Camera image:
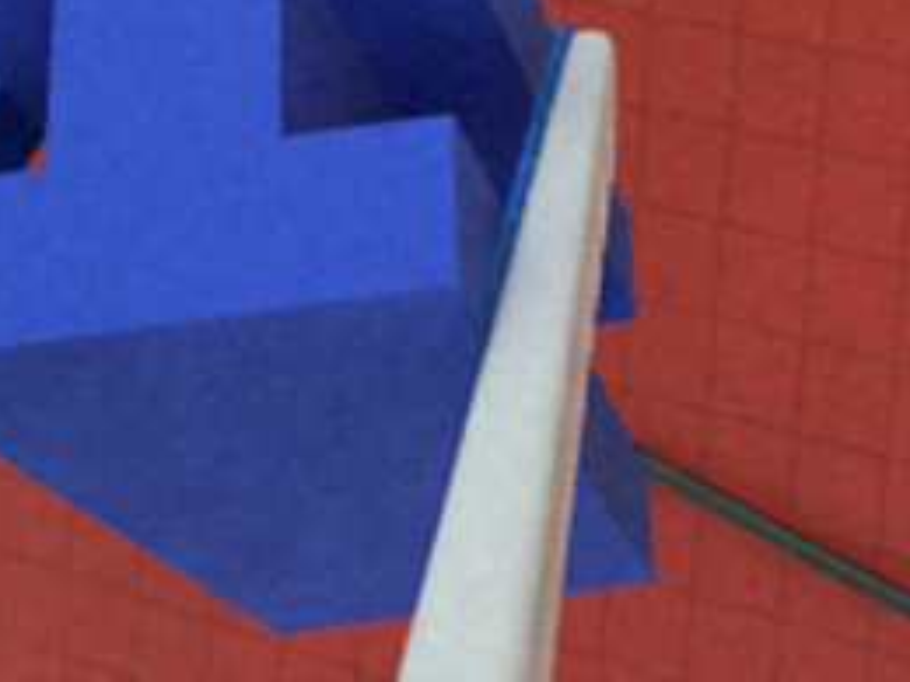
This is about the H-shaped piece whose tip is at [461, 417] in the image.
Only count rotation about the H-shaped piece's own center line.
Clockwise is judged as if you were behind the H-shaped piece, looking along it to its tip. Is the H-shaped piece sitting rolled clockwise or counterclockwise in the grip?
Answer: counterclockwise
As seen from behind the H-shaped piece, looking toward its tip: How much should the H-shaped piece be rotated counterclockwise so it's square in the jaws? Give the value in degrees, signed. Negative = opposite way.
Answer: -8
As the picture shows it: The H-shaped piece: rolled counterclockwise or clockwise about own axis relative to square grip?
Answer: counterclockwise
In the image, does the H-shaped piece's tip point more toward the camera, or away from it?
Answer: away
